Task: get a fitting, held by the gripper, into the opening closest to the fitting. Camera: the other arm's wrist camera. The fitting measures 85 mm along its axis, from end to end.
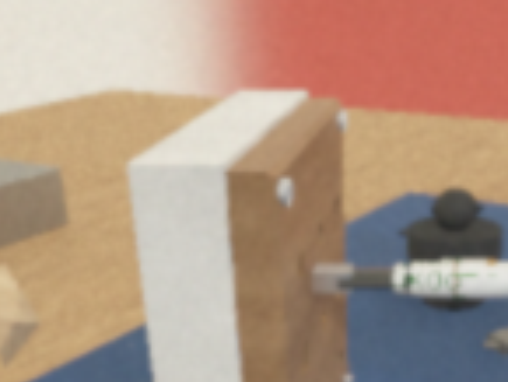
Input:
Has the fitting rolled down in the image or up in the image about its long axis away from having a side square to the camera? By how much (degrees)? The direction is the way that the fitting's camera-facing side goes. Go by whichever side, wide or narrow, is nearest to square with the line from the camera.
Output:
Hard to tell from this view: probably between 9.0° up and 44.0° down. A closer look or another angle would help.

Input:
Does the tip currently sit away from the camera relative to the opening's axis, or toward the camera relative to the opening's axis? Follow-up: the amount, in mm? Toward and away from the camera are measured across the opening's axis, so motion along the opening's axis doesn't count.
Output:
Hard to tell from this view: somewhere between 12 mm toward and 5 mm away. A closer look or another angle would help.

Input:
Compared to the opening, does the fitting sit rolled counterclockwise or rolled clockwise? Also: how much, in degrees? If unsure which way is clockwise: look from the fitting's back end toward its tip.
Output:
Unclear from this view: probably between 32.0° clockwise and 21.0° counterclockwise. A closer look or another angle would help.
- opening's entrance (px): (301, 264)
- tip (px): (314, 278)
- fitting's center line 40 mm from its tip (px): (483, 279)
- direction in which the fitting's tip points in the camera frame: [-0.99, -0.02, 0.11]
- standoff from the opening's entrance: 3 mm
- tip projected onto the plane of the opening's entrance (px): (302, 278)
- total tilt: 3.1°
